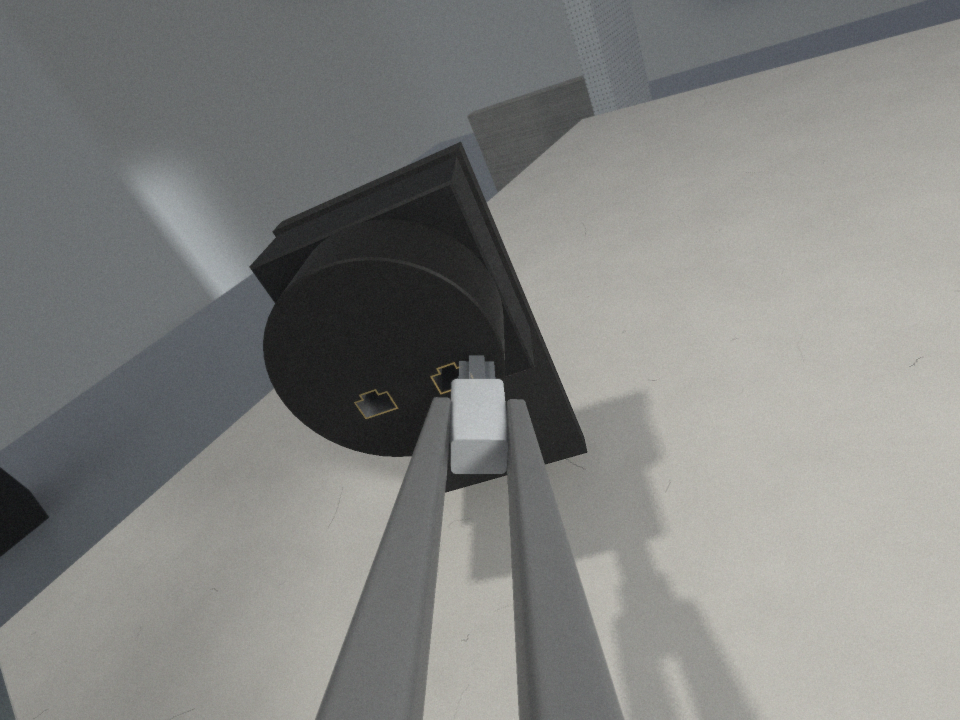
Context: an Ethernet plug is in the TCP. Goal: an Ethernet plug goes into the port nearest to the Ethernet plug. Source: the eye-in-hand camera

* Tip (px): x=476, y=369
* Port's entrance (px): x=453, y=379
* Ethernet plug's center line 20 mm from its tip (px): x=477, y=404
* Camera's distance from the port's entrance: 18.4 cm
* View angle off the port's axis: 36°
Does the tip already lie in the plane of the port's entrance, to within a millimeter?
Yes
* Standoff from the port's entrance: 0.5 mm
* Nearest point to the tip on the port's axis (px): x=453, y=380
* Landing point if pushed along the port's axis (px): x=476, y=368
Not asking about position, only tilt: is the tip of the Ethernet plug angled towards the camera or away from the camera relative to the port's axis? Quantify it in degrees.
3° away
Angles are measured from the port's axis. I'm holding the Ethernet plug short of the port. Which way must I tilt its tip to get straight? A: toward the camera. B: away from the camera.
A
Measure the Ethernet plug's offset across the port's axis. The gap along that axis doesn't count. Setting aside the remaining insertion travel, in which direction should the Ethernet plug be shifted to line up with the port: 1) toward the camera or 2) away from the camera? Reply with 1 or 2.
2
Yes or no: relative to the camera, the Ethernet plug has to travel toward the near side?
No
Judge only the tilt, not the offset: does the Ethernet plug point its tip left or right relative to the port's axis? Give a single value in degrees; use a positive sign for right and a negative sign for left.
-2
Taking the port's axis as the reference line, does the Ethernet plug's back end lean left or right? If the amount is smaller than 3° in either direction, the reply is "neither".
neither
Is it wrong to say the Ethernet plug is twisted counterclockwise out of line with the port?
Yes
